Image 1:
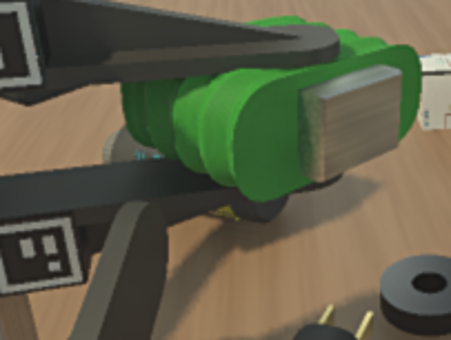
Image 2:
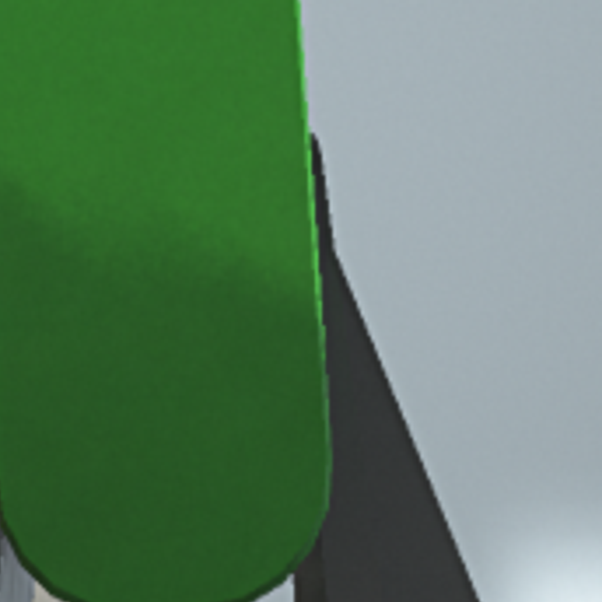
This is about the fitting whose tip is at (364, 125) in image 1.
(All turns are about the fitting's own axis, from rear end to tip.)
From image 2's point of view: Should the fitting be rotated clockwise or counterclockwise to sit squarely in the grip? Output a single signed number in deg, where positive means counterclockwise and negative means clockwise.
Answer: -3
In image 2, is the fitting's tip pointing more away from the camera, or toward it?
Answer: away
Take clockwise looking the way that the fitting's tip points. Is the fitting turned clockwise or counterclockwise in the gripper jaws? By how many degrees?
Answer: 3 degrees counterclockwise
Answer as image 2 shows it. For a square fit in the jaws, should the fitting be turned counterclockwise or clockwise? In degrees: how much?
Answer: 3 degrees clockwise
